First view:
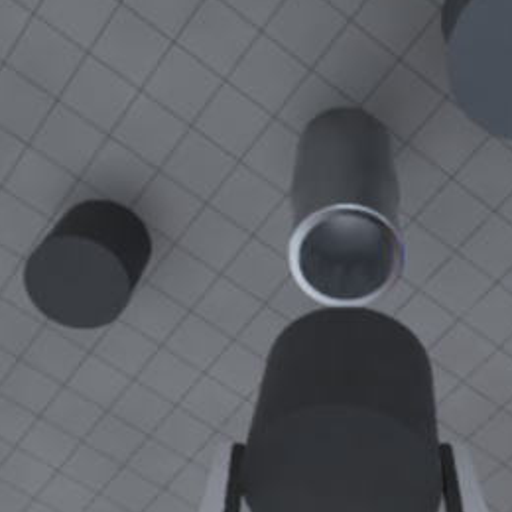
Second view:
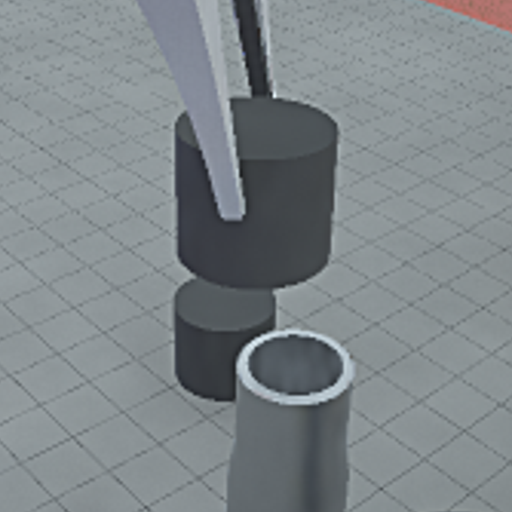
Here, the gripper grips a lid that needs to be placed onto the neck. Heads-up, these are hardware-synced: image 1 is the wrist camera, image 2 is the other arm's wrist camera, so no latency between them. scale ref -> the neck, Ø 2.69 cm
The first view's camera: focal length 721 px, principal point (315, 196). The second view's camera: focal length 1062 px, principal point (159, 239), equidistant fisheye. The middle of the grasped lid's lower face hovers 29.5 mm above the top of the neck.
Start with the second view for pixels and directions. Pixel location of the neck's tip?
(295, 364)
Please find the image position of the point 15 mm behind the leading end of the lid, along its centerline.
(255, 186)
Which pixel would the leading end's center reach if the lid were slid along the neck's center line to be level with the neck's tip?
(250, 359)
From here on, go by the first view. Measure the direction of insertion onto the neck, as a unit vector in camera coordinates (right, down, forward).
[0.03, -0.39, 0.92]
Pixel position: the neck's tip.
(345, 259)
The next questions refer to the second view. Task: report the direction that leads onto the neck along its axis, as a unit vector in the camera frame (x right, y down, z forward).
[0.03, 0.85, 0.53]
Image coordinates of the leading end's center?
(253, 250)
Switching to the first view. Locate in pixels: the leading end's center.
(348, 376)
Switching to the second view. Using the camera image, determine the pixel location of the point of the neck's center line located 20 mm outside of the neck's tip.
(300, 291)
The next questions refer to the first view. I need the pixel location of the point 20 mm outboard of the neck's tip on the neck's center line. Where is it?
(346, 305)
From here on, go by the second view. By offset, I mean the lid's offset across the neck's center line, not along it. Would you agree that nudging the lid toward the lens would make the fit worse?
No
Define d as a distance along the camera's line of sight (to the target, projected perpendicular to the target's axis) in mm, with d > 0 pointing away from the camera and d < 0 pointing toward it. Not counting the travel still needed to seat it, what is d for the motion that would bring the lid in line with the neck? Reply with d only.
-1.0
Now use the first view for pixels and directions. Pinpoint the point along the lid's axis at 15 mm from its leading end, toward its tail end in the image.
(344, 428)
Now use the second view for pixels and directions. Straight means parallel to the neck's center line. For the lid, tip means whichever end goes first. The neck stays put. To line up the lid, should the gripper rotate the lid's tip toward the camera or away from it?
Rotate the tip 3° away from the camera.
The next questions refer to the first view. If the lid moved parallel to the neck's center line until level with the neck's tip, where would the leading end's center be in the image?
(347, 298)
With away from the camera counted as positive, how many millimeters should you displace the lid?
-10.5 mm
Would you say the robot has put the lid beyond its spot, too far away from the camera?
Yes
